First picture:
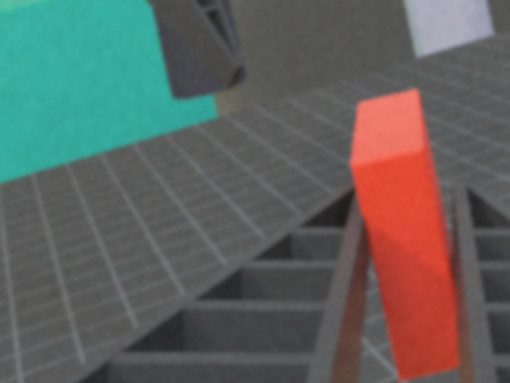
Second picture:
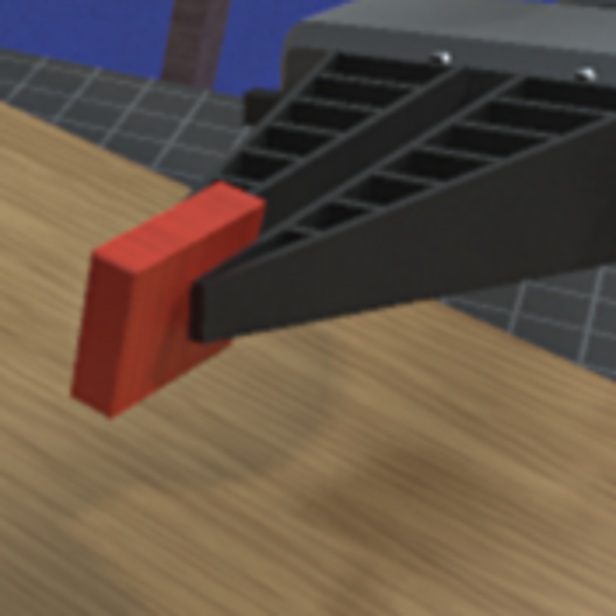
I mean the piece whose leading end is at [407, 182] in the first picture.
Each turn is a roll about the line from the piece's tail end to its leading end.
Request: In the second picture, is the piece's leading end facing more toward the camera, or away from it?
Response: Toward
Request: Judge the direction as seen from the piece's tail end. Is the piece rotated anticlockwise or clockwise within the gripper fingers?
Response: Anticlockwise
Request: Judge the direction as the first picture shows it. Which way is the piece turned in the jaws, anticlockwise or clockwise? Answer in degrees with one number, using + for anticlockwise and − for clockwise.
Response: 13
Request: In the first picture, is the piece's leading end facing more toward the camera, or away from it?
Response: Away
